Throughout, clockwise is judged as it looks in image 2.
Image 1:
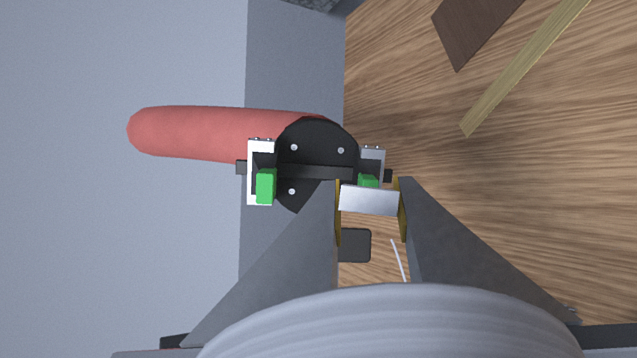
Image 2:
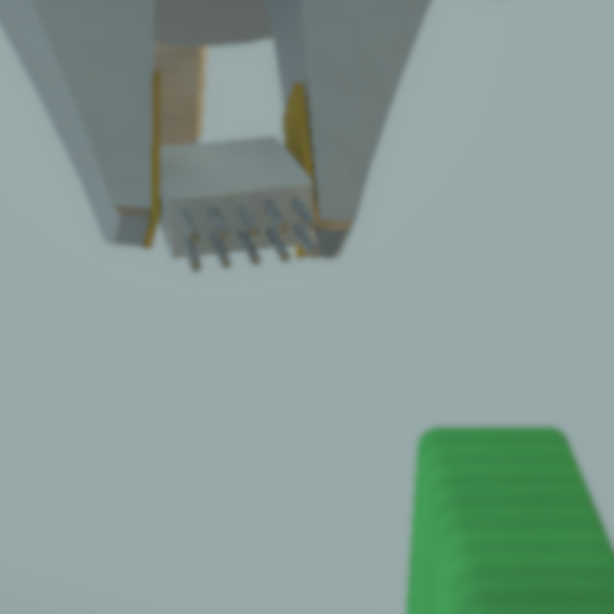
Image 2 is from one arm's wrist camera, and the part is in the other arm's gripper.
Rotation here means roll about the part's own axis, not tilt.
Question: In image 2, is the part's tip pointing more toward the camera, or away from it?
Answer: Toward
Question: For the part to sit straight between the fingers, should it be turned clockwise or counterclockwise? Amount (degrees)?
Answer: Clockwise, 10 deg
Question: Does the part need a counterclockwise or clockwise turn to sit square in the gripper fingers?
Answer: Clockwise
